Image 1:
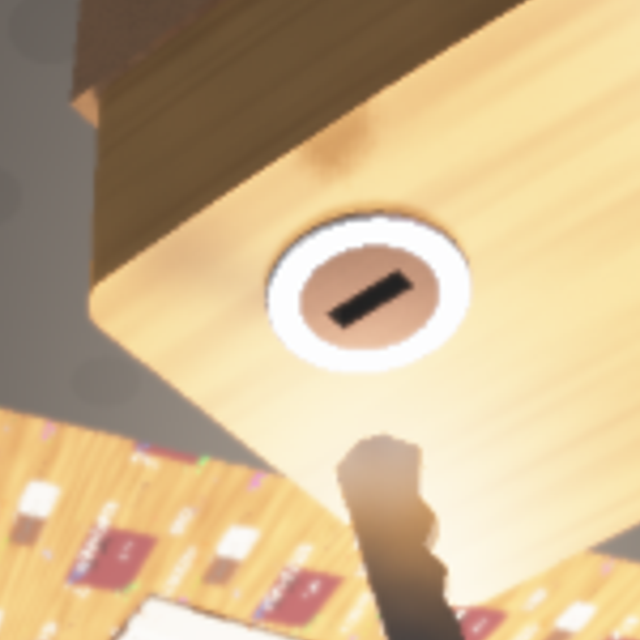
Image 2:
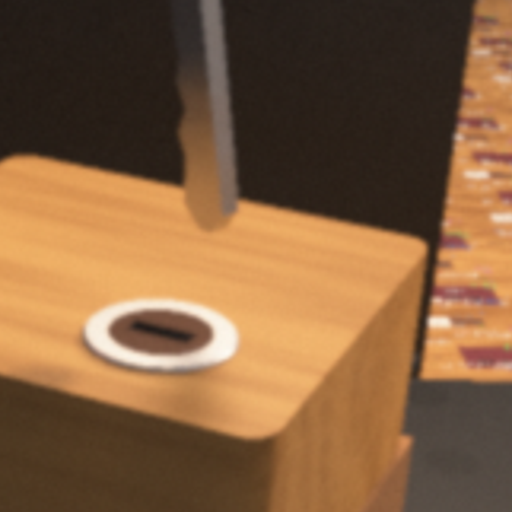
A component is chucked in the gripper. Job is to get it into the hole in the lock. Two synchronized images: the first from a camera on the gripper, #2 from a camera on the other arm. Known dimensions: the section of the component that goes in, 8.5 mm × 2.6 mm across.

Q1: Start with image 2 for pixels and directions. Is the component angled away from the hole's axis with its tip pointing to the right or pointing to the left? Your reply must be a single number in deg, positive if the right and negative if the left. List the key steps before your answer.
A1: Tip at x=212, y=228
20 mm back along its center line: x=197, y=75
If it were straight, that would be at x=221, y=75
The difference has a component of 24.2 px to the left
At about 8.15 px/mm, that's 24.2 / 8.15 = 3.0 mm
Its tail end leans asin(3.0 / 20) = 9° that way, so its tip points to the right
So: 9

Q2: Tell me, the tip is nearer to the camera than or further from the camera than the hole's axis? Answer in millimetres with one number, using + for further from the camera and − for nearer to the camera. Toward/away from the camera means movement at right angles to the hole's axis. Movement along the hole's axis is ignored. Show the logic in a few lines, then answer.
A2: Image 2: tip at x=212, y=228, hole at x=161, y=331
Image 1: tip at x=373, y=446, hole at x=370, y=299
Let g be the gap along the axis, d the offset away from image 2's camera, and s the offset to the right in image 2
s ≈ 6.1 mm
In image 2 it looks 13.7 mm out along the axis: 0.9 g + 0.44 d - 0.01 s = 13.7
In image 1 it looks -2.2 mm across the axis (right is positive): 0.77 d - 0.63 s = -2.2
Solving: g = 14.2 mm, d = 2.1 mm
So: 2.1

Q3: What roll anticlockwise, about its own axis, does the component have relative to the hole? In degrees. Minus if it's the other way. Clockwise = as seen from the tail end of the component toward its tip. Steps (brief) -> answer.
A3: Across its tip, its midline runs from x=204, y=231 to x=220, y=225
Matched to the hole, that would run from x=208, y=232 to x=216, y=224
So it's rolled about 29° clockwise
So: -29

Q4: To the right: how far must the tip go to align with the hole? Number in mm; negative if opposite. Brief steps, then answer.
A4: Tip at x=212, y=228, hole at x=161, y=331
Gap along the axis ≈ 14.2 mm
Pushed straight in, it lands at x=206, y=327
Its miss has a component of 45.2 px to the right
Scale that way ≈ 7.46 px/mm
Offset = 45.2 / 7.46 = 6.1 mm
So: -6.1
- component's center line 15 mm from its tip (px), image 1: x=408, y=552
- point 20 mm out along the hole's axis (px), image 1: x=396, y=444
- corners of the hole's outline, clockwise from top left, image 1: x=325, y=313, x=398, y=268, x=415, y=285, x=343, y=329
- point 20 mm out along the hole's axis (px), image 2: x=167, y=189
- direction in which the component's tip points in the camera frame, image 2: [0.08, 0.85, 0.51]
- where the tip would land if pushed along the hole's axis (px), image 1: x=357, y=346
